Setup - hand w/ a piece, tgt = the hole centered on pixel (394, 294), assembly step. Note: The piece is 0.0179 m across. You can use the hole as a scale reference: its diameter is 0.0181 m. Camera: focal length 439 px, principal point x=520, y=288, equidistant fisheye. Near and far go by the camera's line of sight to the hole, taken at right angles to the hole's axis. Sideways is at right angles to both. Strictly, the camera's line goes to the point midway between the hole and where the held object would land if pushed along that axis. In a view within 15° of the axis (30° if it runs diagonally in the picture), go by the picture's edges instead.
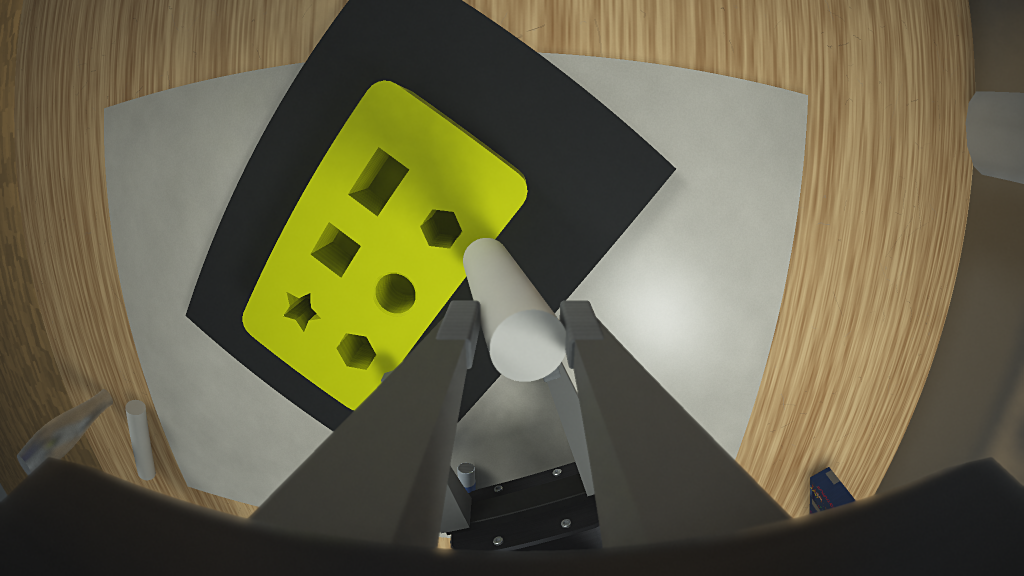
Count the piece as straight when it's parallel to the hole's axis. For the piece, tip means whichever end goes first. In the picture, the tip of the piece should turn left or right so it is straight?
right

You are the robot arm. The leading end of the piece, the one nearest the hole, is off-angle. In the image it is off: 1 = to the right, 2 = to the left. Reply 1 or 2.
2

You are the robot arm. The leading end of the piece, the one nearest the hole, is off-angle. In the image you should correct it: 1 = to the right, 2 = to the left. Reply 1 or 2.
1

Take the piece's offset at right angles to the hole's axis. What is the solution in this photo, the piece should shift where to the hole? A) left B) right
A

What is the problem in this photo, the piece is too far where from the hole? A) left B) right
B

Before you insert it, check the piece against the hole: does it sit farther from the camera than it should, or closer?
Closer

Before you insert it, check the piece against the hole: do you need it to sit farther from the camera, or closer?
Farther

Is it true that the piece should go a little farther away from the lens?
Yes

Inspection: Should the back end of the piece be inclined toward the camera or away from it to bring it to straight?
The back end should be inclined 6° away from the camera.

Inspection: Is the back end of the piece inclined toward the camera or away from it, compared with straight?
The back end is inclined 6° toward the camera.
